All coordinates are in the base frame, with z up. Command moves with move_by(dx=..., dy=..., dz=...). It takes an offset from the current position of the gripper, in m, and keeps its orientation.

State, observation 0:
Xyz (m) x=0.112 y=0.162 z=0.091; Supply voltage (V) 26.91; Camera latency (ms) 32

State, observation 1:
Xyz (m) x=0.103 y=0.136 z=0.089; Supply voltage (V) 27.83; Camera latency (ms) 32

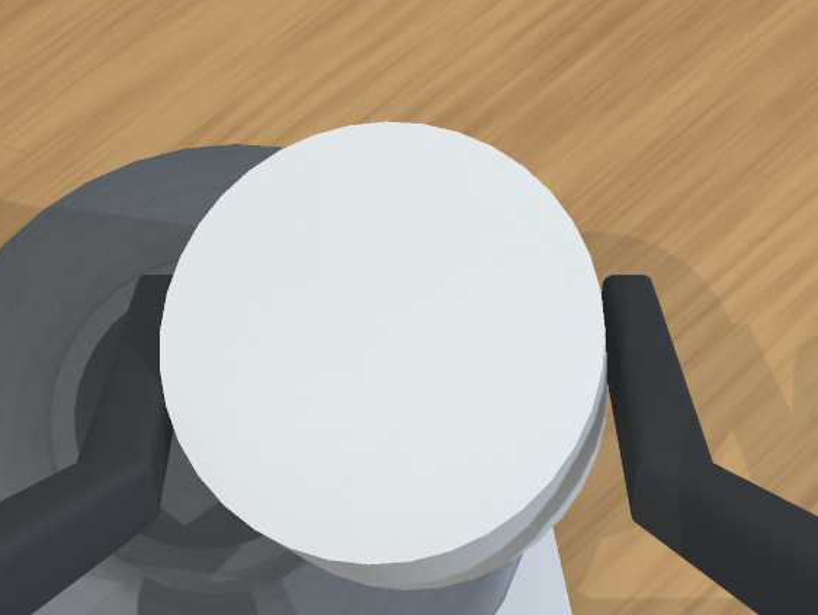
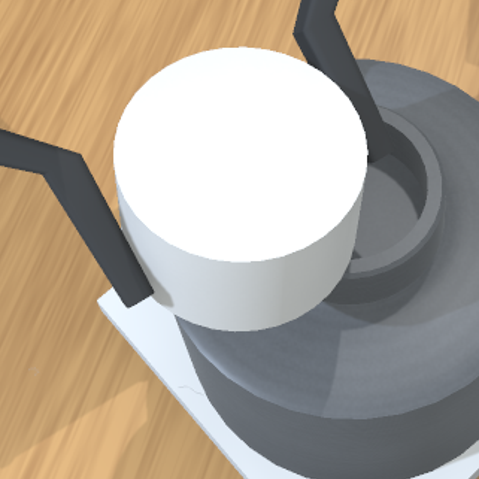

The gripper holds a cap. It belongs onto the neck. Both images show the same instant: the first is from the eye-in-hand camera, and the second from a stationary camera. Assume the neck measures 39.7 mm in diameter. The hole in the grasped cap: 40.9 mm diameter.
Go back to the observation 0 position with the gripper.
move_by(dx=0.009, dy=0.026, dz=0.002)

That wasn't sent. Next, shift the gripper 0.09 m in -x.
move_by(dx=-0.090, dy=0.000, dz=0.000)

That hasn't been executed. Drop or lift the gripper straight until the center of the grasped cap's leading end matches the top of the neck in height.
move_by(dx=0.000, dy=0.000, dz=-0.011)
